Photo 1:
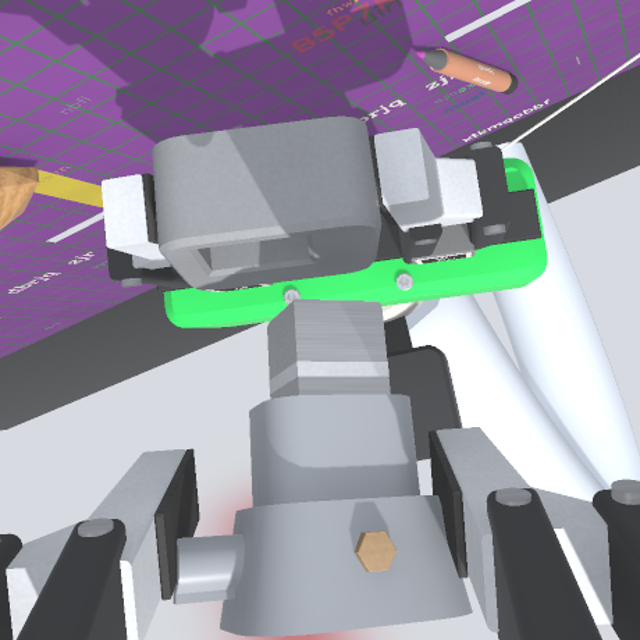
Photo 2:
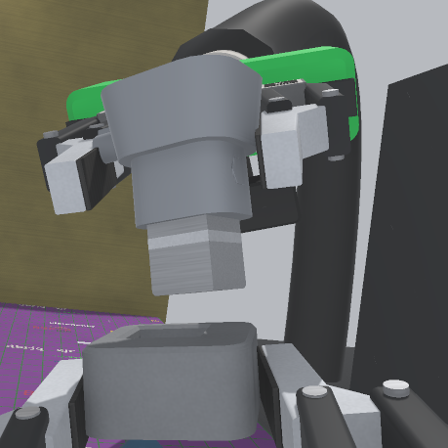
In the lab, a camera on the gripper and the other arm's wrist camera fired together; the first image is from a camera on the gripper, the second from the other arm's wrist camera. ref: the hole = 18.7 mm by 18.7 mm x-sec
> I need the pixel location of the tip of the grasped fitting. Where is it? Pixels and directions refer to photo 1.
[322, 312]
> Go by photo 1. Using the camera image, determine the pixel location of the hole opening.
[256, 257]
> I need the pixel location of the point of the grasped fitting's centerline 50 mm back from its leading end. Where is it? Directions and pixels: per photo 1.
[344, 614]
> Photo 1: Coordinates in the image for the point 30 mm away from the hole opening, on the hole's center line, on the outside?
[274, 430]
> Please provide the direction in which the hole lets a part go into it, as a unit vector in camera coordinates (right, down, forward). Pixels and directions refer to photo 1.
[-0.12, -0.95, 0.28]
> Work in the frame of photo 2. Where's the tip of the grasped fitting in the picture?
[200, 292]
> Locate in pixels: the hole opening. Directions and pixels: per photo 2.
[166, 330]
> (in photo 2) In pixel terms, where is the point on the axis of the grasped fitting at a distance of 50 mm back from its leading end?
[181, 91]
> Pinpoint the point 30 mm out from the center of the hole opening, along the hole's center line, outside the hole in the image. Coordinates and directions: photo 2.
[160, 212]
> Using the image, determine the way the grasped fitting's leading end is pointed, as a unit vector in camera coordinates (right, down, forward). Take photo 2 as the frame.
[0.09, 0.98, -0.15]
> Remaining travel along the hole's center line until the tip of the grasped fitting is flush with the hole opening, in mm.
10.0 mm
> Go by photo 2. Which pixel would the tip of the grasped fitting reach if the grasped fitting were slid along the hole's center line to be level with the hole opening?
[202, 334]
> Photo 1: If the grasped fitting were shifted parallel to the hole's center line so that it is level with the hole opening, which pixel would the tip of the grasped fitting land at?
[315, 259]
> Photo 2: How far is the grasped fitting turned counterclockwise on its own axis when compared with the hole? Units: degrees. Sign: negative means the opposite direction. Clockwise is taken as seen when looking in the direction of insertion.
-22
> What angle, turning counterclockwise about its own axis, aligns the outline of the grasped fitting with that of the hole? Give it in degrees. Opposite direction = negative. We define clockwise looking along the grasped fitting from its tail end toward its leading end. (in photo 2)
+22
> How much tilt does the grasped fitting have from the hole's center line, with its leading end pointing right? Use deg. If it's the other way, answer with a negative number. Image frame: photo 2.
+2
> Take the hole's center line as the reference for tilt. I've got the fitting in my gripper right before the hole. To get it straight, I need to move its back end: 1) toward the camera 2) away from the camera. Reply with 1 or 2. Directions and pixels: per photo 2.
1
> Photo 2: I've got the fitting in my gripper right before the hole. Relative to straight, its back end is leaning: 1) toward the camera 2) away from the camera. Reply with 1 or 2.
2
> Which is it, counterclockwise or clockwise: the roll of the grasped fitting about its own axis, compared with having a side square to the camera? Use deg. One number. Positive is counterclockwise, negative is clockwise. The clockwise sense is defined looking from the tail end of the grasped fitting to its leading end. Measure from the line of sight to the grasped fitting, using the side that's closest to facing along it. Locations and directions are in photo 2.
-31
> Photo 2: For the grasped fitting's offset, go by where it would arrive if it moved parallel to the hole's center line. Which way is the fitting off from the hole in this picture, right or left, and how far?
Right, 8.9 mm
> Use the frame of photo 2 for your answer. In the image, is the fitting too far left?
No
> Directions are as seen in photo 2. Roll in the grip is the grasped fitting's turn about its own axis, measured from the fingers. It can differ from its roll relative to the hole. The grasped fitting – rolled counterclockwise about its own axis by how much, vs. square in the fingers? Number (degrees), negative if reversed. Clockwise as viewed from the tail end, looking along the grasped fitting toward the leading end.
-22
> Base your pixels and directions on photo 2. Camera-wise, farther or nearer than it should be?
Nearer
